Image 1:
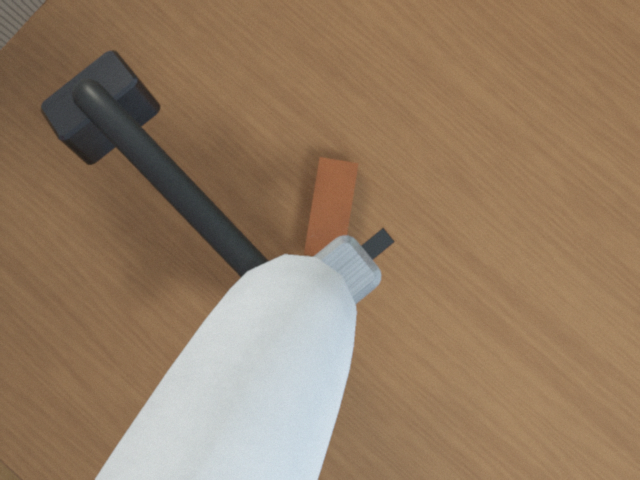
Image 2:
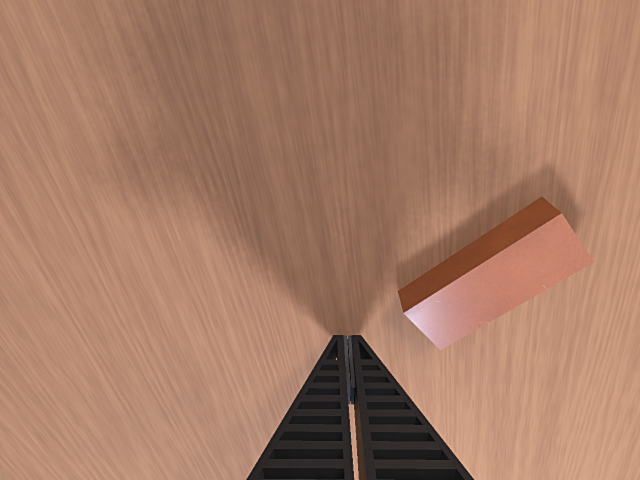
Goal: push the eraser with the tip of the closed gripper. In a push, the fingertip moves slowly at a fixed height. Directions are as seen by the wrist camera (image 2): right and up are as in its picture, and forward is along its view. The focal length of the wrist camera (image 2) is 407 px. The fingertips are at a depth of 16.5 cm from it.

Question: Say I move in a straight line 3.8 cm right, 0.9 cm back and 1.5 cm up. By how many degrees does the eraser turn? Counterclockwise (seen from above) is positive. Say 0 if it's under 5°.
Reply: 11

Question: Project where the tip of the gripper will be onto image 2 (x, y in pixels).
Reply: (446, 310)

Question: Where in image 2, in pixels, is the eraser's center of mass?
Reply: (488, 277)

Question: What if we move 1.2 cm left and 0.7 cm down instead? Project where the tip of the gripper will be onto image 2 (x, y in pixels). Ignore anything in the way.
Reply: (318, 361)

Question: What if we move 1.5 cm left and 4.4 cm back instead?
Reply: (305, 380)
